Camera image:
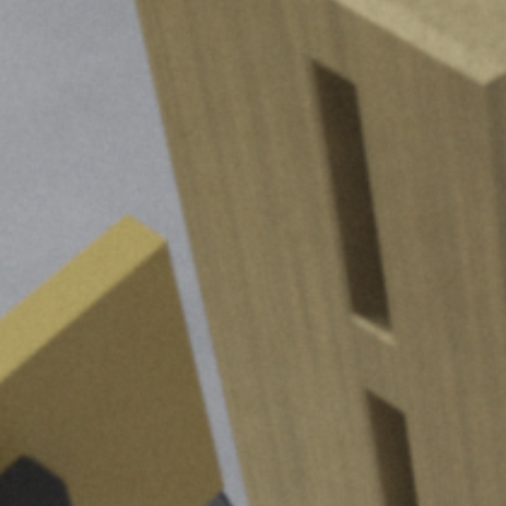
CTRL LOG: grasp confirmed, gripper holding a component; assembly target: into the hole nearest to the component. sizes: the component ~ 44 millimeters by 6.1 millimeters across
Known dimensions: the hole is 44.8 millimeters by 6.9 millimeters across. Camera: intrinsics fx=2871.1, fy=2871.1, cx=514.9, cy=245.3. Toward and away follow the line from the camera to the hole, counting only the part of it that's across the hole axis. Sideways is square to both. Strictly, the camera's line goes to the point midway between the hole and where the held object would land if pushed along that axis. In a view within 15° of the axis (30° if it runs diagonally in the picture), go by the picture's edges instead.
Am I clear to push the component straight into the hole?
Yes. It's lined up and straight, so guide it straight in.
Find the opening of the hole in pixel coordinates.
[350, 206]
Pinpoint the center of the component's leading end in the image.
[179, 355]
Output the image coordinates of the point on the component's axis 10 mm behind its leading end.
[114, 412]
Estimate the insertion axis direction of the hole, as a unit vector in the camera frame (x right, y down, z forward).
[0.65, -0.60, 0.47]
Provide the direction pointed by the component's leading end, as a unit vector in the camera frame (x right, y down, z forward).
[0.65, -0.60, 0.46]
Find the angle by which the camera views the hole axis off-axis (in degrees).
64 degrees
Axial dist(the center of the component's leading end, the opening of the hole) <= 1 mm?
no
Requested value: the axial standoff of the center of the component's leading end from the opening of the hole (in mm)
28.3 mm
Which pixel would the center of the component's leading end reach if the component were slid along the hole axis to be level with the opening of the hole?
[350, 204]
